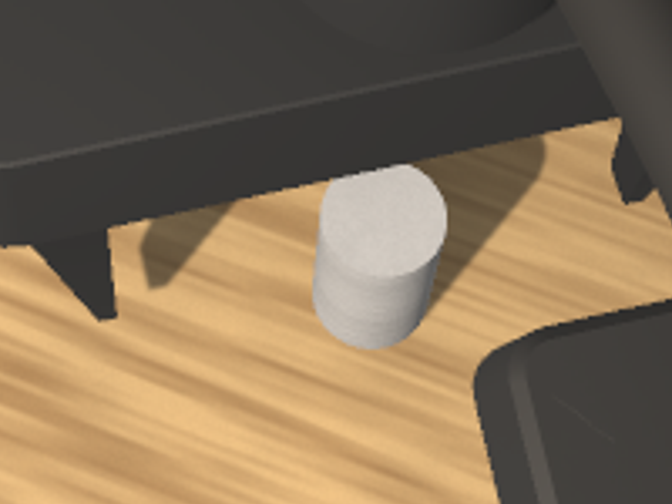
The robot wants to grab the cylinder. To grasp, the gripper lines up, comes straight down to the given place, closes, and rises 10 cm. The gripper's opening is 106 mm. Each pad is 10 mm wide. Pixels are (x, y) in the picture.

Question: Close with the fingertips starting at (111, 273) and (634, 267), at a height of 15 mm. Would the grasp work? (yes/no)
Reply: yes
